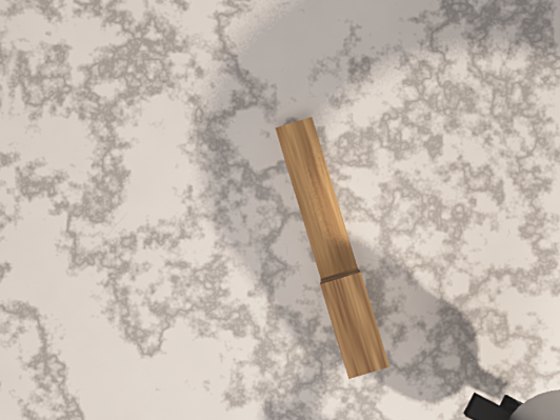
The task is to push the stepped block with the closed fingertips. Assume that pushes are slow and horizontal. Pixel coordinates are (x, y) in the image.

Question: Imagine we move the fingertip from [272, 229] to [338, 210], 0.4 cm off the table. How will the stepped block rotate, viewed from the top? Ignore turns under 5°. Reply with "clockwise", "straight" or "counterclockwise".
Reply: clockwise
